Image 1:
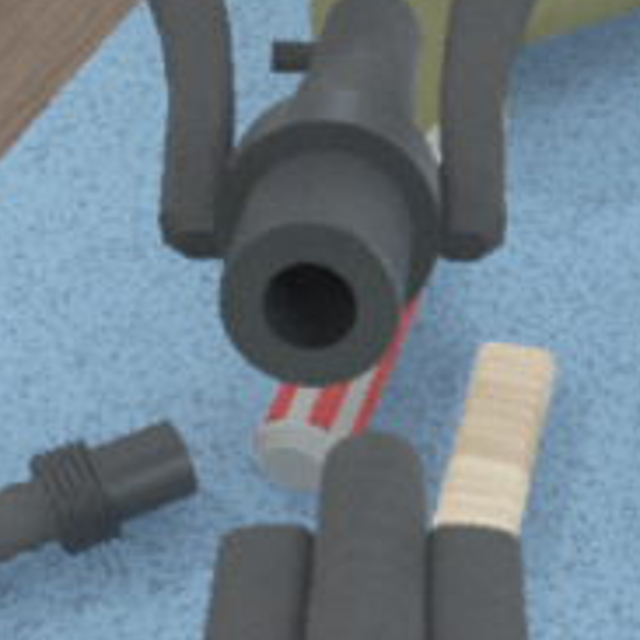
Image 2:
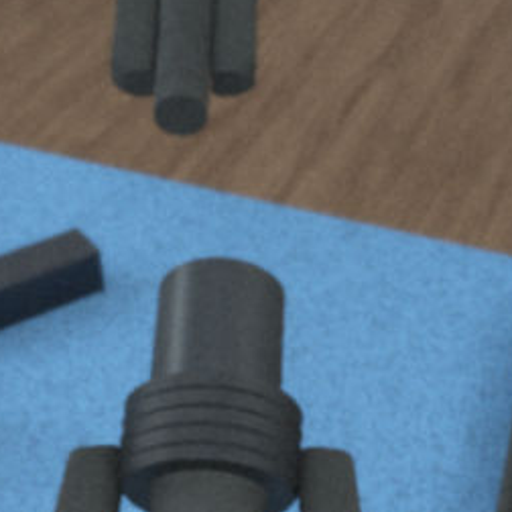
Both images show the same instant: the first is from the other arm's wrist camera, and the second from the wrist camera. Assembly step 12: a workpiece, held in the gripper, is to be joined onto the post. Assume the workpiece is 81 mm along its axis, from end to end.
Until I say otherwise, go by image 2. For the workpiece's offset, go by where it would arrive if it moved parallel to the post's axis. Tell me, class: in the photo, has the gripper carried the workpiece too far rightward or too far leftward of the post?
It has carried it too far rightward.

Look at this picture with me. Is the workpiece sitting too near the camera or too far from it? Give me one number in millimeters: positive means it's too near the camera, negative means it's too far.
-1 mm

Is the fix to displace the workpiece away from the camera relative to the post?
No

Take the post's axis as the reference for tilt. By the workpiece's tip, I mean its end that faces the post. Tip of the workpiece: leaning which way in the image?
Right

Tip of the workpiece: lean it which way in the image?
Left

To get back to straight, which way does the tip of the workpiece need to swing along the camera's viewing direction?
Away from the camera

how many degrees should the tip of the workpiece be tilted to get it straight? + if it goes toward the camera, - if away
-2°

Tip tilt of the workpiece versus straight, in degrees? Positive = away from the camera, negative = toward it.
-2°
